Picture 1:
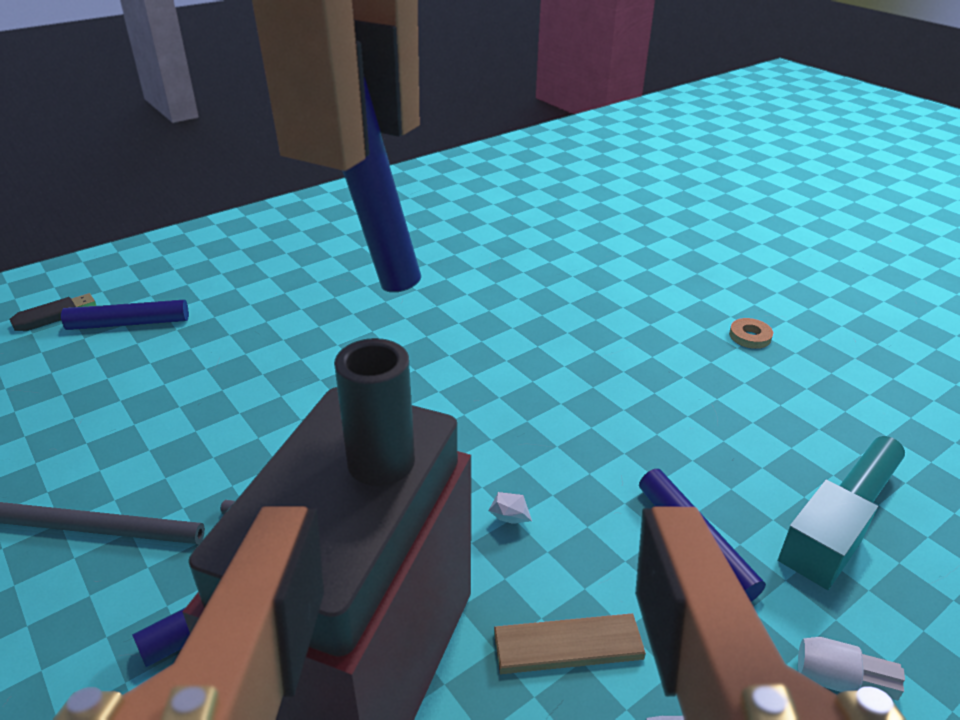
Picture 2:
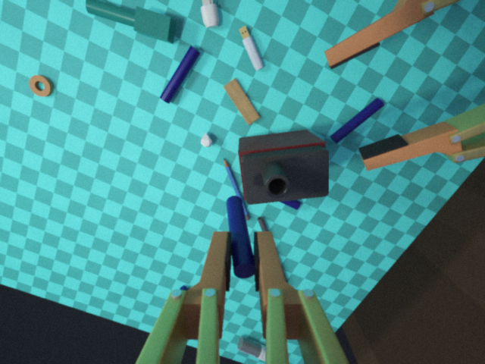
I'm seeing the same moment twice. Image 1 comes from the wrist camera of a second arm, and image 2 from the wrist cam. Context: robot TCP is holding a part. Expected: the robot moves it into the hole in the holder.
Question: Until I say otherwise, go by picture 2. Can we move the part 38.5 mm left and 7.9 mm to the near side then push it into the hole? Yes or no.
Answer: No. That move goes the wrong way. Tilt the part's rear end 6° left and 10° to the near side, pivoting on its tip. Shift the part 38.5 mm right and 7.9 mm to the near side. Then slide it straight in.
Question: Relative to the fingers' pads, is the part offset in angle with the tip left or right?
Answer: Left
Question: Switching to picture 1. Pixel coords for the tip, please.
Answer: (401, 280)
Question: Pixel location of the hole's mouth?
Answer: (371, 359)
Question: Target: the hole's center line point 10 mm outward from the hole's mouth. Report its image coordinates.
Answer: (369, 331)
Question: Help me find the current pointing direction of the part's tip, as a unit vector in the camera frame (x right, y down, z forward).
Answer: [0.19, 0.77, 0.61]
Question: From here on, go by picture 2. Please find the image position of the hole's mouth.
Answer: (277, 186)
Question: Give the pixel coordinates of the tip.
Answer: (234, 202)
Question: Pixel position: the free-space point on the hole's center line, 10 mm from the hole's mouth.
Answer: (279, 191)
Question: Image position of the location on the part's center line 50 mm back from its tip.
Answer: (240, 244)
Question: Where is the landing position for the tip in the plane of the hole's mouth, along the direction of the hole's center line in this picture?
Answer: (234, 200)
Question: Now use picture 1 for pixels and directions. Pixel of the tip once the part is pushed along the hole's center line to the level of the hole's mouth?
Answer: (401, 288)
